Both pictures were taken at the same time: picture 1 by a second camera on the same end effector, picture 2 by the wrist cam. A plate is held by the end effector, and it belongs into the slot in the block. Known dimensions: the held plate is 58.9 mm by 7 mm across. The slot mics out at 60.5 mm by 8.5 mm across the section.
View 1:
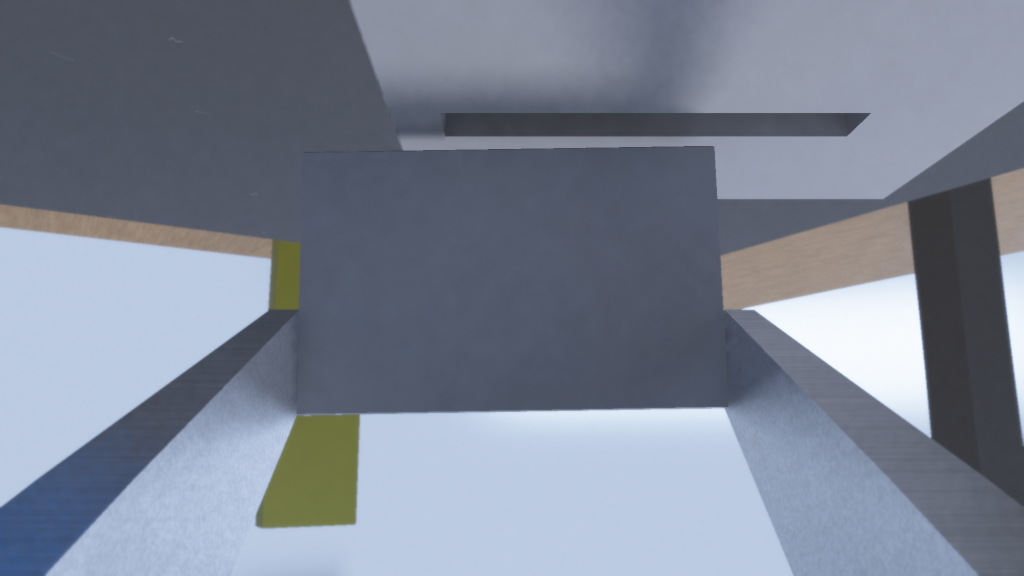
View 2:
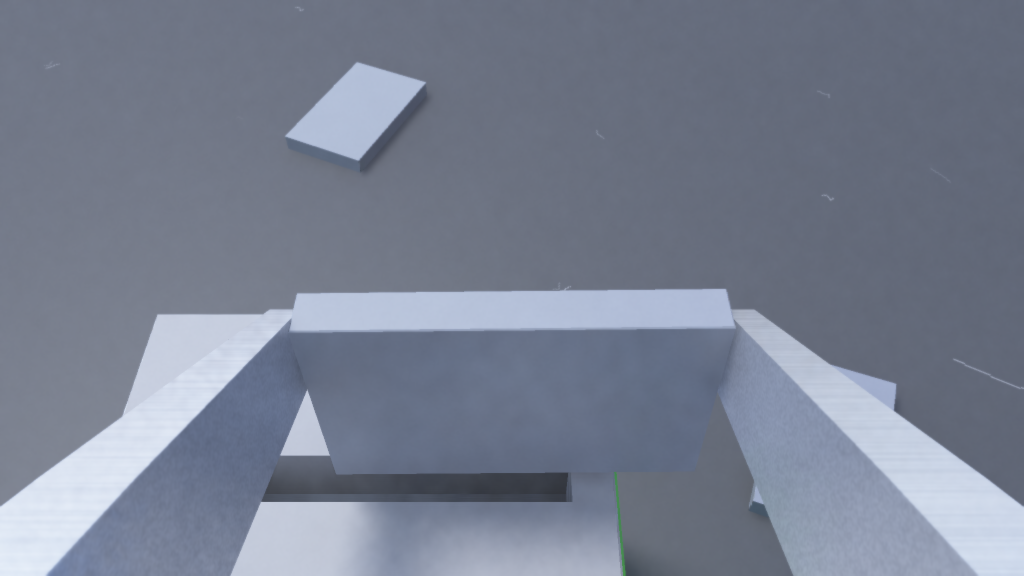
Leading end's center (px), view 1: (508,156)
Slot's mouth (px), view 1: (650,125)
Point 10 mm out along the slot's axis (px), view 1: (653,190)
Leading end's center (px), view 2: (514,455)
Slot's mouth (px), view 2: (392,478)
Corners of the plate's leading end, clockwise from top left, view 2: (342,438), (688,435), (694,472), (336,474)
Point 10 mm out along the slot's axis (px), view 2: (385,449)
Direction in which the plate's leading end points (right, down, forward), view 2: [0.02, 0.67, 0.74]
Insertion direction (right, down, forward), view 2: [0.00, 0.64, 0.77]
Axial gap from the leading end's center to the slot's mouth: 3.9 mm
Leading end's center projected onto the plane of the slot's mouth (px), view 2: (514,465)
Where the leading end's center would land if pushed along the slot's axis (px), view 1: (508,131)
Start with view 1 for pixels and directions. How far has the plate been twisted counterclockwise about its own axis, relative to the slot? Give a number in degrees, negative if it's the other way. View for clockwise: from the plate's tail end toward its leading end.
0.0
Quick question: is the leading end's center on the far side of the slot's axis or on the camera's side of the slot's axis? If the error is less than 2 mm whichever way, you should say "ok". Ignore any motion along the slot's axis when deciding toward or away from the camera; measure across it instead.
ok
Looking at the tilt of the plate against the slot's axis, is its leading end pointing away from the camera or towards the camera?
Towards
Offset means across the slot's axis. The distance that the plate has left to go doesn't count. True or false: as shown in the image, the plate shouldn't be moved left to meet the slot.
True
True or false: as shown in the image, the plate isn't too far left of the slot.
False
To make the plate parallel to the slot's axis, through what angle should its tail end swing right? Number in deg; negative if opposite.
-0.7
